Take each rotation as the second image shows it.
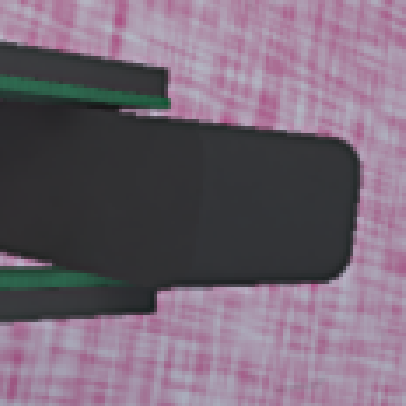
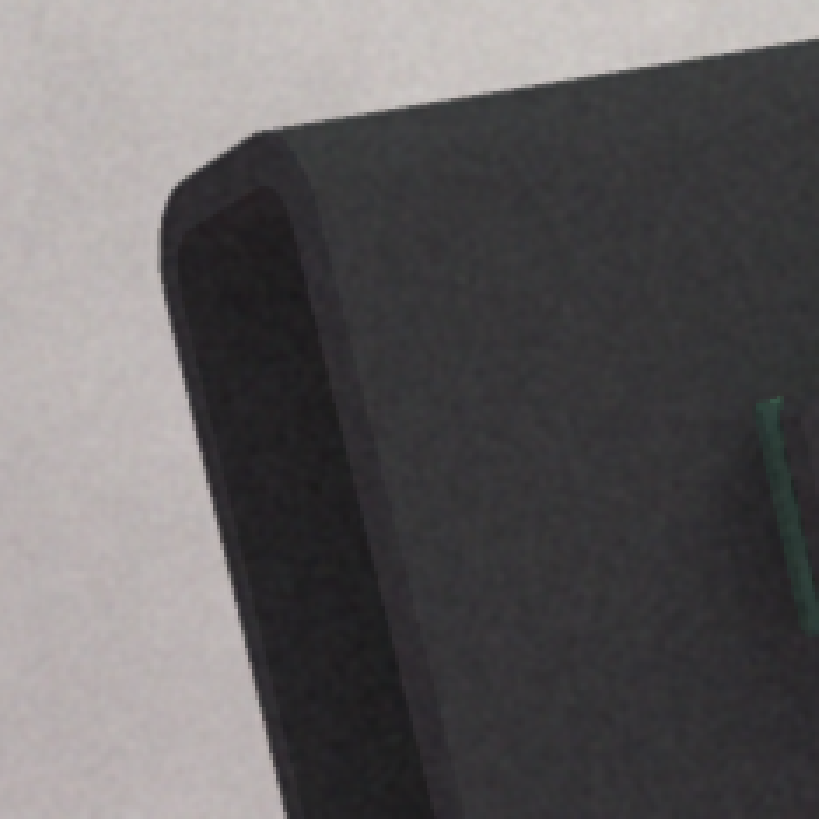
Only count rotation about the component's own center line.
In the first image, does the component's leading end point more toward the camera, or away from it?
Away
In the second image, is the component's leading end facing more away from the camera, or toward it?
Toward
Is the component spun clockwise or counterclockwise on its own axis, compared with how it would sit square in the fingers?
Counterclockwise
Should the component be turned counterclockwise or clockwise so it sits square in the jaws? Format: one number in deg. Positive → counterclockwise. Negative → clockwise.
-5
